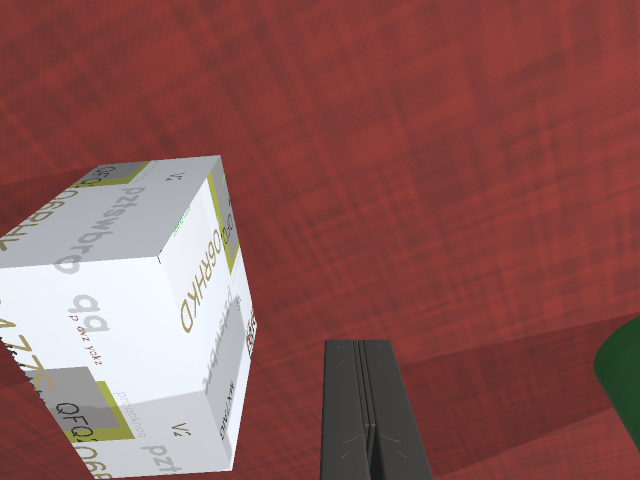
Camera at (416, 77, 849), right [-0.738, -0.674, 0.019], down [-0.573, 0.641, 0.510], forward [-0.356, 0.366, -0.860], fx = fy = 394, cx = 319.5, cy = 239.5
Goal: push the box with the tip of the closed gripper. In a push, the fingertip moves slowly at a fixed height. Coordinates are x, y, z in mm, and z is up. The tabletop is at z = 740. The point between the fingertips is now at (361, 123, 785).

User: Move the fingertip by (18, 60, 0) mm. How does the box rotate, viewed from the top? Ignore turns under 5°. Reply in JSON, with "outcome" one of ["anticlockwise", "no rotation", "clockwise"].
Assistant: {"outcome": "clockwise"}

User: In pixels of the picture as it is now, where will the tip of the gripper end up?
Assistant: (151, 447)

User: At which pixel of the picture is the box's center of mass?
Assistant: (161, 308)

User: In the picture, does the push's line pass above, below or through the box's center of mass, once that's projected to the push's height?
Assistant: Below it

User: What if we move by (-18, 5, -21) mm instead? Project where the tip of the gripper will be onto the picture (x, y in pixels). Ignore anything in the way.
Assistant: (378, 346)
